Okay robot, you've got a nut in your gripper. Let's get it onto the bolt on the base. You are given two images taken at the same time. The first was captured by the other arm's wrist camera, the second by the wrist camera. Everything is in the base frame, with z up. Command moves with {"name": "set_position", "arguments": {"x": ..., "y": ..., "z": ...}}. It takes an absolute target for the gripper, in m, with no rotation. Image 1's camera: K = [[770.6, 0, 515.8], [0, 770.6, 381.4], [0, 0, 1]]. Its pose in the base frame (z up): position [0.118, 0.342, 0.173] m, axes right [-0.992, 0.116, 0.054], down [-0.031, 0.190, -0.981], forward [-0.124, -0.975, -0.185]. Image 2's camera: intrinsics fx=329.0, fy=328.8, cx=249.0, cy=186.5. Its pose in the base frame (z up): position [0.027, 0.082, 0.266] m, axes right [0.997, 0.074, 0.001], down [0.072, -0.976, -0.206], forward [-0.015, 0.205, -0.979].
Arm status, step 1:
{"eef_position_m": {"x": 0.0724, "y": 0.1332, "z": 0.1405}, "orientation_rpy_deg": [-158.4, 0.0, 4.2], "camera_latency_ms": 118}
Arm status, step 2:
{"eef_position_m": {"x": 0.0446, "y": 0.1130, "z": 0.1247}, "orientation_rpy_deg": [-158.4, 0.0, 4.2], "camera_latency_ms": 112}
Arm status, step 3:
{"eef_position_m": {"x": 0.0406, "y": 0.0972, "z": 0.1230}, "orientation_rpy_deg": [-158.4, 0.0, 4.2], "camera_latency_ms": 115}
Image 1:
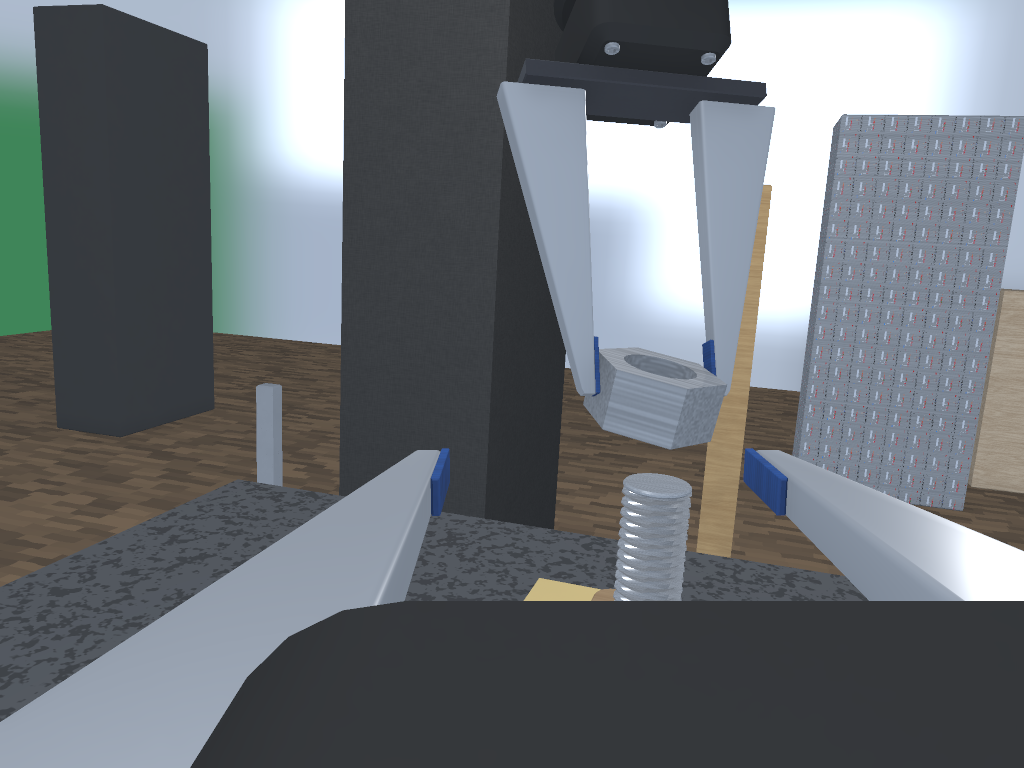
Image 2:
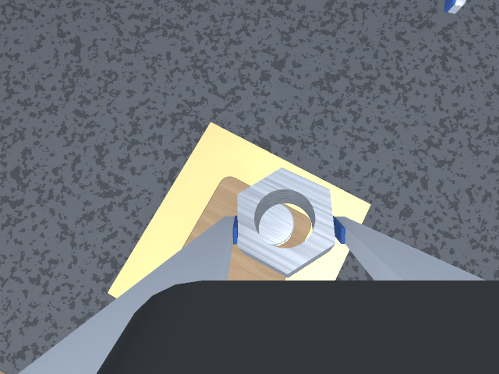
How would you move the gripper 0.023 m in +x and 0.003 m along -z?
{"name": "set_position", "arguments": {"x": 0.0636, "y": 0.0972, "z": 0.1200}}
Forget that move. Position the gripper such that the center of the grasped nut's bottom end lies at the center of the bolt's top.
{"name": "set_position", "arguments": {"x": 0.0358, "y": 0.1014, "z": 0.1034}}
